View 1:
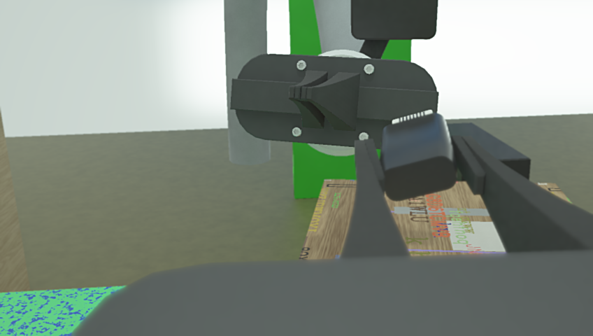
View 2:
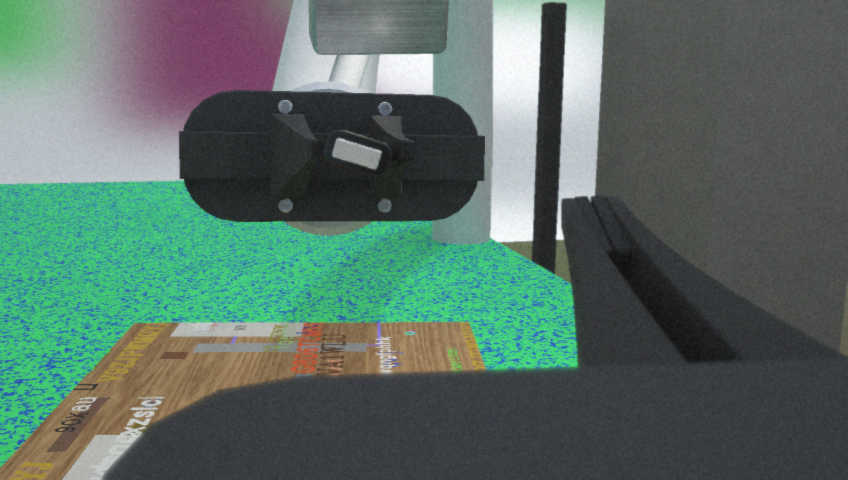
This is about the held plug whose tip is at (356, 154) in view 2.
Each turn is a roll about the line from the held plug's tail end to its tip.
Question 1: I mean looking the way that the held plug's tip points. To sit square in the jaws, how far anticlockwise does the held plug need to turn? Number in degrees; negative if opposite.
-16
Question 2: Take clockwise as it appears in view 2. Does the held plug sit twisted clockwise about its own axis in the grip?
Yes
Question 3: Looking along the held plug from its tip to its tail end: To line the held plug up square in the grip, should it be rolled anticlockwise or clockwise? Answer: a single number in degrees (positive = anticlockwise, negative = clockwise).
+16
